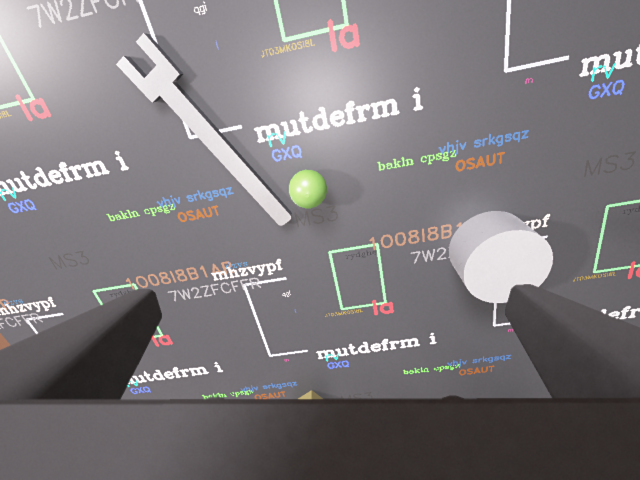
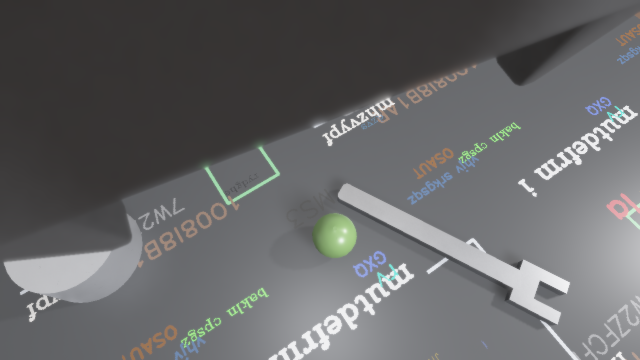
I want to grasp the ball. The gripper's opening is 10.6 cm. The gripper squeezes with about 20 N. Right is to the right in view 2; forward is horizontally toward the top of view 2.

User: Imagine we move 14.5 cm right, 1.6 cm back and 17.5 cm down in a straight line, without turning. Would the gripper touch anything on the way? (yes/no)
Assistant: no
